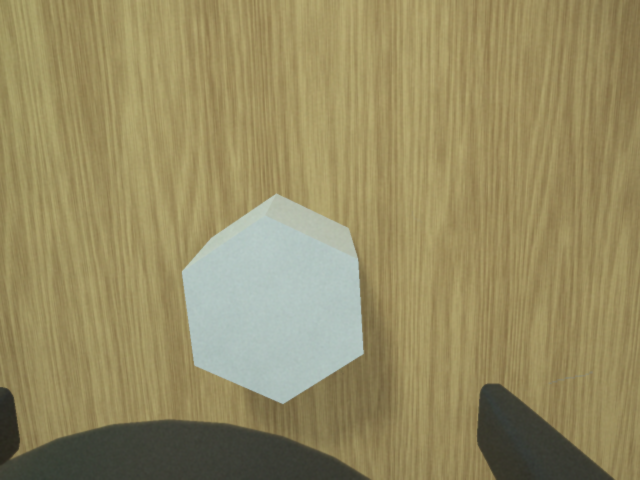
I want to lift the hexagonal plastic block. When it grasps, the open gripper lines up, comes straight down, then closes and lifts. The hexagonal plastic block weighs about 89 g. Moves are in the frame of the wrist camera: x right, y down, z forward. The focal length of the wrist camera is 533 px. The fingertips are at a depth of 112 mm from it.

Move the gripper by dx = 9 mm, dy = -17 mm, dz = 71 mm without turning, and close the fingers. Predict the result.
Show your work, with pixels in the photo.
Open fingertips: [159, 299] and [442, 297]
Their height above the table: 18 mm
Way in: clear.
The fingers overlap it by 27 mm from their tips.
Width at the pads: 51 mm
Once gripped, the pads press on it head-on.
Weight: about 89 g
Center of mass: [279, 289], 4 mm horizontally from the middle of where it's gripped
The pads can hold that.
Answer: It's held firmly, and lifts cleanly.
